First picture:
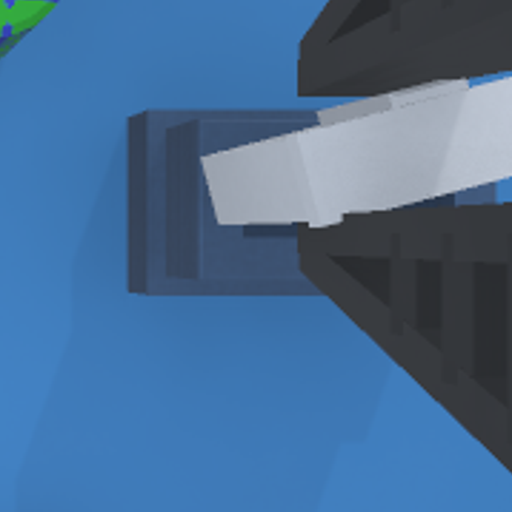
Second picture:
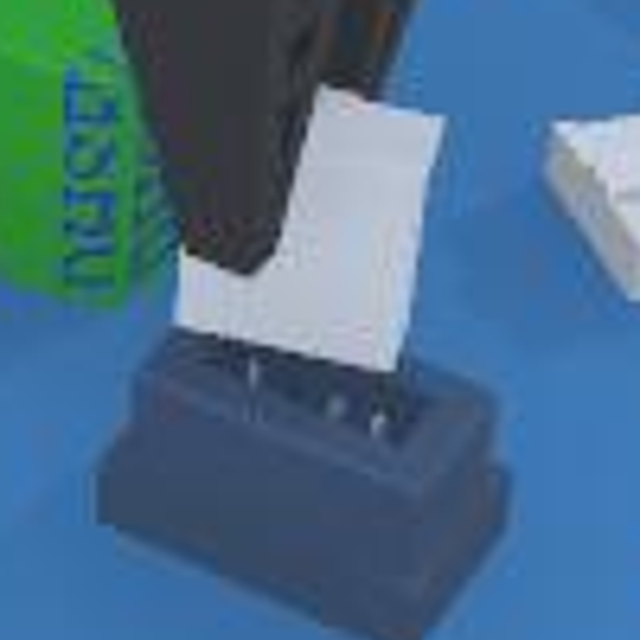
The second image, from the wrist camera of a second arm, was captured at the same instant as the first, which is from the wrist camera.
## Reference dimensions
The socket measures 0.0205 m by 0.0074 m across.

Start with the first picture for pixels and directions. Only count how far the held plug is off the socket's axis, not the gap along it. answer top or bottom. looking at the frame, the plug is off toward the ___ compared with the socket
top
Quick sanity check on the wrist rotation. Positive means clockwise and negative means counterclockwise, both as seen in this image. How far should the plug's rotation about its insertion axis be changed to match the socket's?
15°
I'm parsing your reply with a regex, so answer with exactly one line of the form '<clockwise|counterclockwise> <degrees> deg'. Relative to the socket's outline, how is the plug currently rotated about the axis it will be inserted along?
counterclockwise 15 deg
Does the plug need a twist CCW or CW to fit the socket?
It needs a 15° twist CW.
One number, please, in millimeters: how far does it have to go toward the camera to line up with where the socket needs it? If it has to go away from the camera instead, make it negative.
-4.1 mm
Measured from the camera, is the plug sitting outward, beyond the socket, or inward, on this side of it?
Inward
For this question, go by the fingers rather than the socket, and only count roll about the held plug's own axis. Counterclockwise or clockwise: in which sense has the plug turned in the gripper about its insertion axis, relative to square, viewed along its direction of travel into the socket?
Counterclockwise
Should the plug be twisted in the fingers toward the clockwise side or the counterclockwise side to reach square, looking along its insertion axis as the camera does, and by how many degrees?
the clockwise side, 15 degrees
